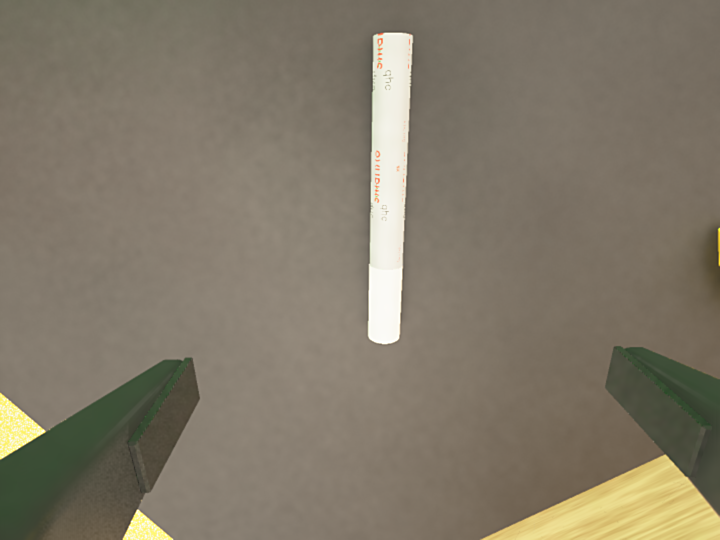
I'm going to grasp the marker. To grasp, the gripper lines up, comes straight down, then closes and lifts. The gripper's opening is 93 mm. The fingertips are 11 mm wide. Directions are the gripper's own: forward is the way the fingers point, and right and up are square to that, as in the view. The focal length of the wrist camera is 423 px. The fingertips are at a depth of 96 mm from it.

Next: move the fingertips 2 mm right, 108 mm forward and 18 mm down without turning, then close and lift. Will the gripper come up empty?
Yes

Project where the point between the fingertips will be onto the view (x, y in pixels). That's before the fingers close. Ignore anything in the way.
(382, 272)

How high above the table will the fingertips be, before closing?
16 mm
